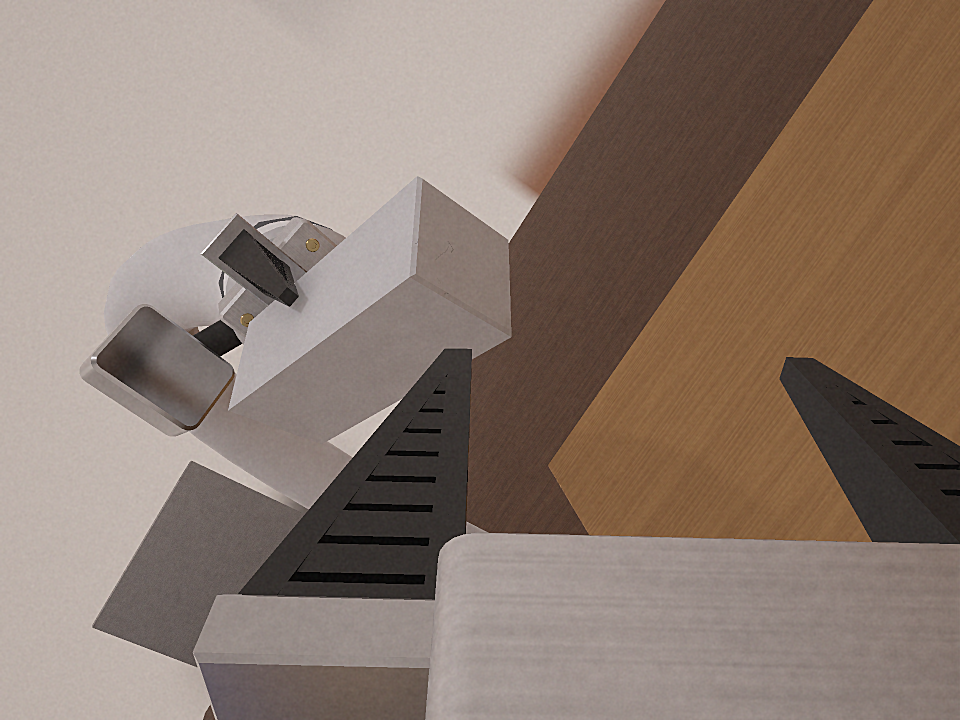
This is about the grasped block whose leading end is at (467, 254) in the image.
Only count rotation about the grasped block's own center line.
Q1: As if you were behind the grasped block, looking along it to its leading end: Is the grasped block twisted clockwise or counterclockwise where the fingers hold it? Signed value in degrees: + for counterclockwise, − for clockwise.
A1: -15.2
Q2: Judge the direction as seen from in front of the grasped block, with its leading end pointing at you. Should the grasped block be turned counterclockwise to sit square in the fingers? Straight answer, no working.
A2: No
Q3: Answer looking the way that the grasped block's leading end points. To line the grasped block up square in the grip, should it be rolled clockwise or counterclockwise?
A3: Counterclockwise
